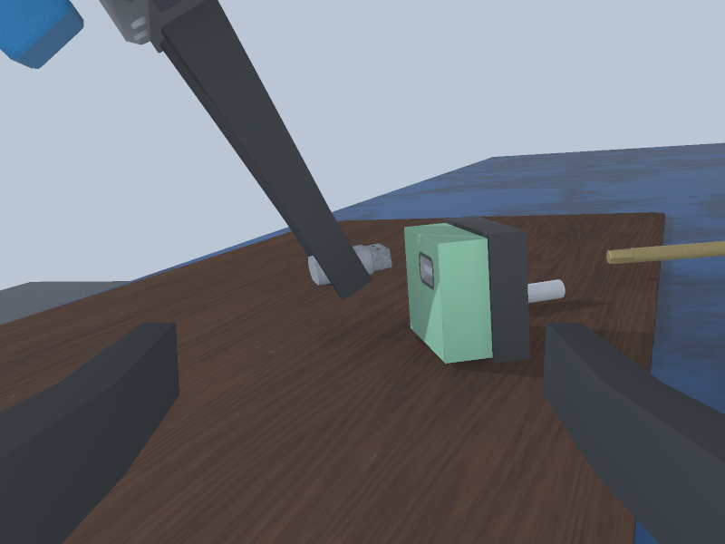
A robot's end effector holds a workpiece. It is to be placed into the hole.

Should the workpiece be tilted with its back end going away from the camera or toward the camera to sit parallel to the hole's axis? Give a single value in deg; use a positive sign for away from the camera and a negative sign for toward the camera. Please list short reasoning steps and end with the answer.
If it were straight, the workpiece would be seen about 79° from end-on
It's seen about 75° from end-on
Its back end leans 79 - 75 = 4° toward the camera, so its leading end points away from the camera
Answer: +4
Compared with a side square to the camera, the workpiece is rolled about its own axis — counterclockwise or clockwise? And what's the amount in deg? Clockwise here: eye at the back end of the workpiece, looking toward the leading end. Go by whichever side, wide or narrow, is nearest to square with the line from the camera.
13° clockwise
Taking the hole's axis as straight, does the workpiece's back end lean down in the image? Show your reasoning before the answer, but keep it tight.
Leading end at [385, 255]
20 mm back along its center line: [333, 266]
If it were straight, that would be at [332, 260]
The difference has a component of 6.0 px down in the image
At about 2.74 px/mm, that's 6.0 / 2.74 = 2.2 mm
Its back end leans asin(2.2 / 20) = 6° that way, so its leading end points up in the image
Answer: yes
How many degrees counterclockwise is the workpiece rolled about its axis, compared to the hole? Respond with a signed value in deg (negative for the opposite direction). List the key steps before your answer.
Across its leading end, its midline runs from [384, 245] to [386, 264]
Matched to the hole, that would run from [383, 245] to [387, 264]
So it's rolled about 2° clockwise
Answer: -2
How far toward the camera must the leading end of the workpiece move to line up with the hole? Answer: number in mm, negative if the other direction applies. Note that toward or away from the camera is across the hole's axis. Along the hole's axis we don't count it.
+44.4
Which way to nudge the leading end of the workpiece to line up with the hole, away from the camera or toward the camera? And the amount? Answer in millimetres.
44.4 mm toward
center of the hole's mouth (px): [426, 270]
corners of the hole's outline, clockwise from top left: [419, 254], [431, 261], [433, 286], [421, 278]
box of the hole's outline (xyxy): [419, 254, 433, 286]
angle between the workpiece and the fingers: 68°
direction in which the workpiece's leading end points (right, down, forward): [0.95, -0.21, 0.22]
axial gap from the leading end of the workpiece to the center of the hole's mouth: 3.8 mm
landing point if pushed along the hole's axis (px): [395, 253]
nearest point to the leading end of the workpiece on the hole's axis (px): [414, 271]
